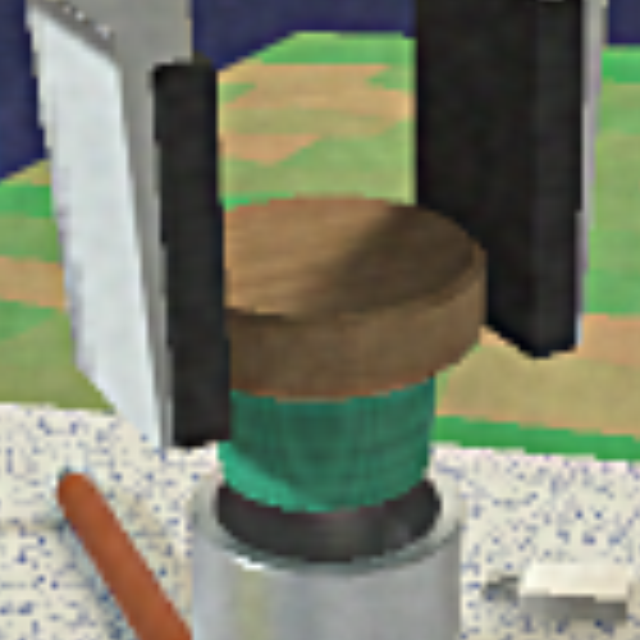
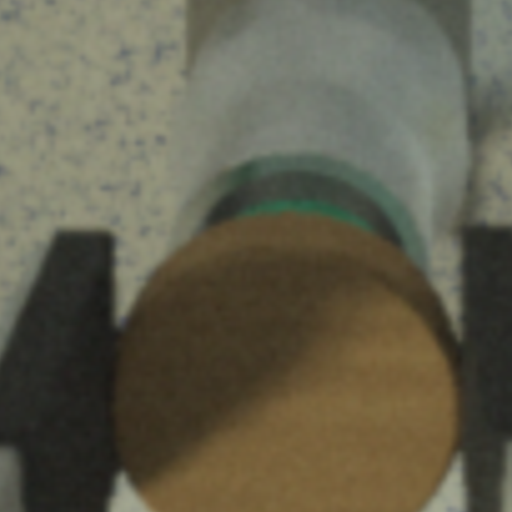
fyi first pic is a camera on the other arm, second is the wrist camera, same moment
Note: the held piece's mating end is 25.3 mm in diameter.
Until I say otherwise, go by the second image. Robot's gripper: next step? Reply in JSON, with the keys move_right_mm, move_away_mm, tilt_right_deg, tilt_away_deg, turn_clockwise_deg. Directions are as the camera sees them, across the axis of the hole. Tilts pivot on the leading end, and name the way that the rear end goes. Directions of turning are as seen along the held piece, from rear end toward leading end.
{"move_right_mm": -0.3, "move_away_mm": 0.1, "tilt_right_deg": -2, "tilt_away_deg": -1, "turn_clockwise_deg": 0}
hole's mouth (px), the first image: (327, 502)
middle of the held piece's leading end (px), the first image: (325, 457)
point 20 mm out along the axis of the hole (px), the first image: (329, 344)
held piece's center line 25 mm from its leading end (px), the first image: (320, 253)
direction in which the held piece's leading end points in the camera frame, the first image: [0.01, 0.91, 0.42]
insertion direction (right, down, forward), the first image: [-0.02, 0.91, 0.42]
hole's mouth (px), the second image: (297, 277)
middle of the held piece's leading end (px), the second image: (296, 298)
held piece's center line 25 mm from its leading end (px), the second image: (284, 414)
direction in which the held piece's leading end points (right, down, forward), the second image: [0.00, -0.24, 0.97]
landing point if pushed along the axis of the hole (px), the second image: (300, 276)
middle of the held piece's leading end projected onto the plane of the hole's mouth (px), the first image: (325, 503)
